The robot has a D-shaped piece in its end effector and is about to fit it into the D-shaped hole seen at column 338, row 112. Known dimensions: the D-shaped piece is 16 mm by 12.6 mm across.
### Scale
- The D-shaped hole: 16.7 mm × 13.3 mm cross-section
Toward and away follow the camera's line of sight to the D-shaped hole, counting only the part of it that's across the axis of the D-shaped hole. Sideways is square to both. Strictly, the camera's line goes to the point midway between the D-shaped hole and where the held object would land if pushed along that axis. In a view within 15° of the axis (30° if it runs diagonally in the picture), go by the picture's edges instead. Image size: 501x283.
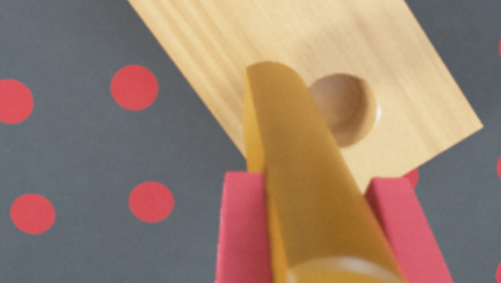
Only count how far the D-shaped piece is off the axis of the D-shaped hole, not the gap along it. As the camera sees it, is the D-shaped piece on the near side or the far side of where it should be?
the near side

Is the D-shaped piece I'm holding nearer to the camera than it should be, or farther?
It's nearer than it should be.

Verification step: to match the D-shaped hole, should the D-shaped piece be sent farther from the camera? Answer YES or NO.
YES

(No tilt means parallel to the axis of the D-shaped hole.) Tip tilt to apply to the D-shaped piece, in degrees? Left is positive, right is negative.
+3°

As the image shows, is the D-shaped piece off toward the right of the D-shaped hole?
No

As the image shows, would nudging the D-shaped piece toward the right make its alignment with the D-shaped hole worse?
No

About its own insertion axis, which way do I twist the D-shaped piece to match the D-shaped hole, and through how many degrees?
Counterclockwise, through 37 degrees.

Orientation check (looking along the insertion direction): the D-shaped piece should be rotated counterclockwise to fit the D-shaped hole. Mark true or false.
True
